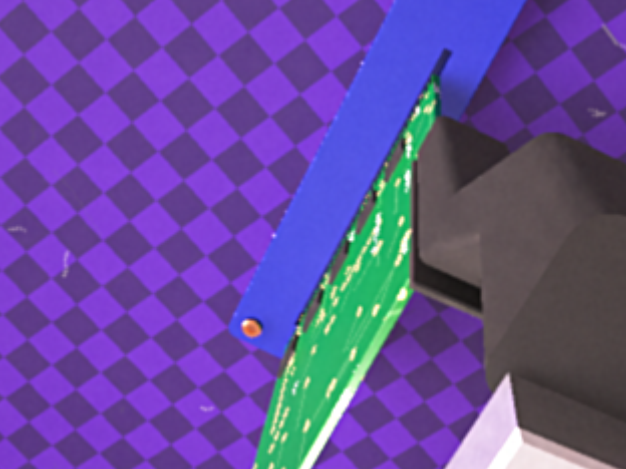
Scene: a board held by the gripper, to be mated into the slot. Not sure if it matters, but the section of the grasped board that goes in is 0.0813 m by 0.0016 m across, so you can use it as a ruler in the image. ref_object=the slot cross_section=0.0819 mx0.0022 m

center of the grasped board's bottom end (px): (358,219)
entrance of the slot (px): (368,196)
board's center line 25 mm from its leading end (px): (348,278)
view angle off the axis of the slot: 28°
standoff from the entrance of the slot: 1 mm
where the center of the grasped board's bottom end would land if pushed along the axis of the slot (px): (358,217)
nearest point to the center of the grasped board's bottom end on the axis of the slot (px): (368,197)

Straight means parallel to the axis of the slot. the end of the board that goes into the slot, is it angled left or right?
left

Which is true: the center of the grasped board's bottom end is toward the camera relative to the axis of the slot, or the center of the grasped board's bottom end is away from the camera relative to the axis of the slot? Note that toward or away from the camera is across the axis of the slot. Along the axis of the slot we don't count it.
away

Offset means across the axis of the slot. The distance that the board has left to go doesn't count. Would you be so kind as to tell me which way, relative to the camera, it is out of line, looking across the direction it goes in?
Away from the camera
